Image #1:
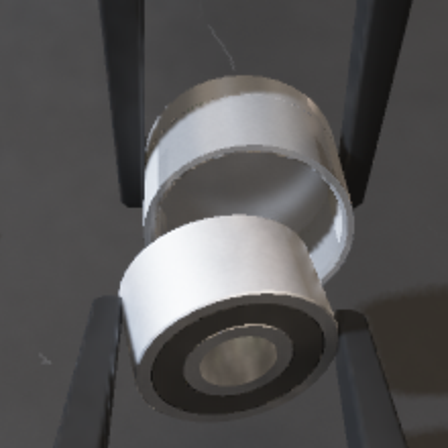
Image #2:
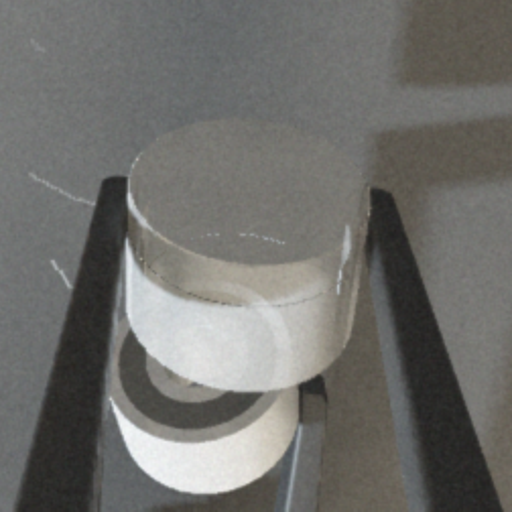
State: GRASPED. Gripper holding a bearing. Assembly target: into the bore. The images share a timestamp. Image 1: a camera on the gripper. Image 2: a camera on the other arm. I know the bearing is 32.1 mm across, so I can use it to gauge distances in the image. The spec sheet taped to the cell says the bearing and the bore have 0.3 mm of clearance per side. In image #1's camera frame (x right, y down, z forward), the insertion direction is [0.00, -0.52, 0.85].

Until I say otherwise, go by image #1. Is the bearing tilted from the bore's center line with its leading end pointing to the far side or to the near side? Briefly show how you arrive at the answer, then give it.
Leading end at (215, 284)
10 mm back along its center line: (230, 333)
If it were straight, that would be at (218, 326)
The difference has a component of 8.6 px to the far side
At about 4.79 px/mm, that's 8.6 / 4.79 = 1.8 mm
Its rear end leans asin(1.8 / 10) = 10° that way, so its leading end points to the near side
=> near side
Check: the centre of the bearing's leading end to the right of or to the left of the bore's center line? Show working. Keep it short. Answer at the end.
Leading end at (215, 284), bore at (248, 233)
Gap along the axis ≈ 13.0 mm
Pushed straight in, it lands at (212, 235)
Its miss has a component of 36.8 px left
Scale that way ≈ 5.74 px/mm
Offset = 36.8 / 5.74 = 6.4 mm
=> left
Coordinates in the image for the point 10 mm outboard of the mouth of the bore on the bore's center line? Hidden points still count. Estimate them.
(253, 270)
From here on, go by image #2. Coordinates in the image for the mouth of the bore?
(239, 302)
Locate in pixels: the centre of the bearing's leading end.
(196, 355)
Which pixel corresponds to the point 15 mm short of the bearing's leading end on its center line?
(209, 405)
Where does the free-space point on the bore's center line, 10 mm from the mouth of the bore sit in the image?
(235, 347)
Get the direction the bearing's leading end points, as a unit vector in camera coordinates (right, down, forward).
[-0.17, -0.79, -0.59]
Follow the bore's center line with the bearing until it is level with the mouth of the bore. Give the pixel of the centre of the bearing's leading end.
(200, 298)
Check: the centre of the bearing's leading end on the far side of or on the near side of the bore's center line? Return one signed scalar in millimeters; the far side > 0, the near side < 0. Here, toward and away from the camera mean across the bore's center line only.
0.2
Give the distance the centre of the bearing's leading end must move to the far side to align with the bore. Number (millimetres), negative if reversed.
-0.2
